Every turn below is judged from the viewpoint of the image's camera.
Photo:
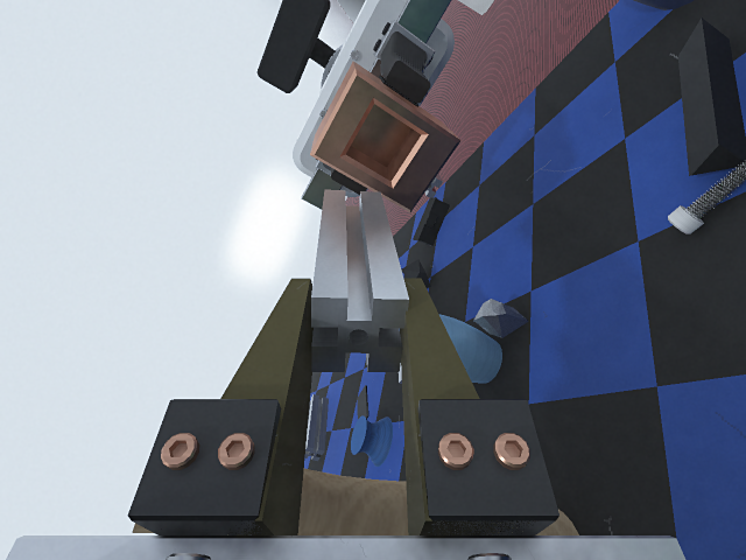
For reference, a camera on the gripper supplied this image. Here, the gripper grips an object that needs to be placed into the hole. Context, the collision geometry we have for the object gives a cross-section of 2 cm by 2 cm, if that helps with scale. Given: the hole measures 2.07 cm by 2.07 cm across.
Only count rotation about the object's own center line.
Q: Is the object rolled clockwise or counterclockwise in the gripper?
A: clockwise

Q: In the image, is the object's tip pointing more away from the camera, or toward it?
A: away

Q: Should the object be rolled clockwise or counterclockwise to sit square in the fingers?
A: counterclockwise
